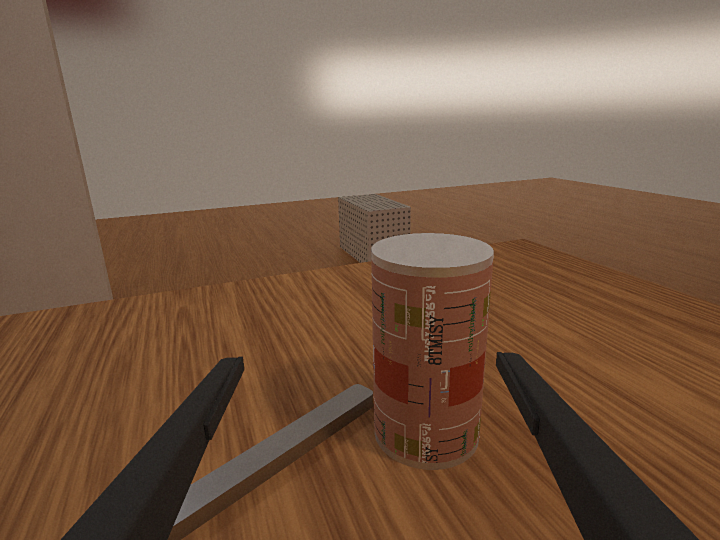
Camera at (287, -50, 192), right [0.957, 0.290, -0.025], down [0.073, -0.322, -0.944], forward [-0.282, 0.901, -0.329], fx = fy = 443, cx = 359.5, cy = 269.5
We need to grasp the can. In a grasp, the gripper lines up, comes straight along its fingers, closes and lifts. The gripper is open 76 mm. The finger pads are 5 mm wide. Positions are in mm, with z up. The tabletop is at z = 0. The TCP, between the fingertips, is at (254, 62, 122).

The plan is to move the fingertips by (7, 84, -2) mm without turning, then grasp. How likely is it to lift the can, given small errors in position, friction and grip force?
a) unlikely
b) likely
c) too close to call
a
